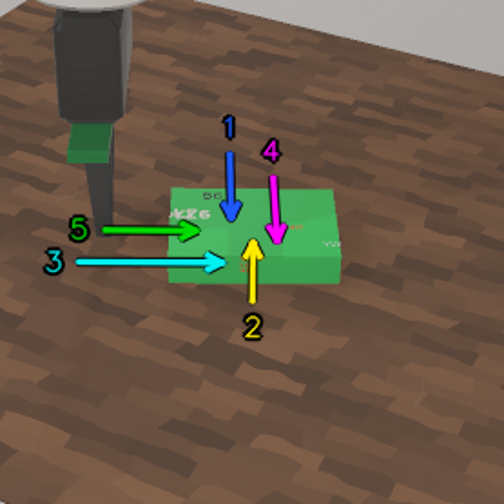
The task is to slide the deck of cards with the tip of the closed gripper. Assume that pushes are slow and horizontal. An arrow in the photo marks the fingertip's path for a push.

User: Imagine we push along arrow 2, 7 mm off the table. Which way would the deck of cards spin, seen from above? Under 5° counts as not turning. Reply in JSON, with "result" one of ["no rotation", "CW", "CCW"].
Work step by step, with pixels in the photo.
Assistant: The push goes from [252, 301] to [253, 242].
In the photo, it goes mostly up.
The center of mass is at [253, 234].
The push's line passes through the center of mass.
Pushing up, through the center of mass, slides it with almost no turn.
Answer: {"result": "no rotation"}
